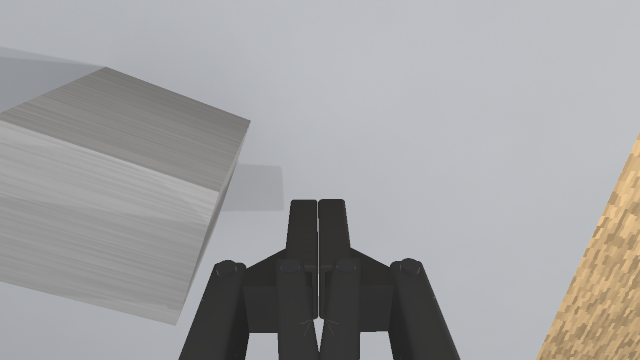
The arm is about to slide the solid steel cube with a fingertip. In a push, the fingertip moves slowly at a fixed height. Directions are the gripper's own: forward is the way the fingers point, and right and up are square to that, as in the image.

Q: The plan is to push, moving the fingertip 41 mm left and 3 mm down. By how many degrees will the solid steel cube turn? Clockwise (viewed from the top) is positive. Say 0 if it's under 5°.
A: 36

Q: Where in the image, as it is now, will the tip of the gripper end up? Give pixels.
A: (192, 232)

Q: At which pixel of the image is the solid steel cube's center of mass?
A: (139, 189)

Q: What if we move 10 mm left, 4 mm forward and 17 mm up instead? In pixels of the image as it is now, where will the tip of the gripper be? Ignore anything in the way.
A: (286, 171)

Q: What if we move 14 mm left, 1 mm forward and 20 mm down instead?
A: (280, 269)

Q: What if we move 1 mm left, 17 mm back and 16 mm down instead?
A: (316, 296)

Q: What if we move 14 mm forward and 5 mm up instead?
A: (317, 188)
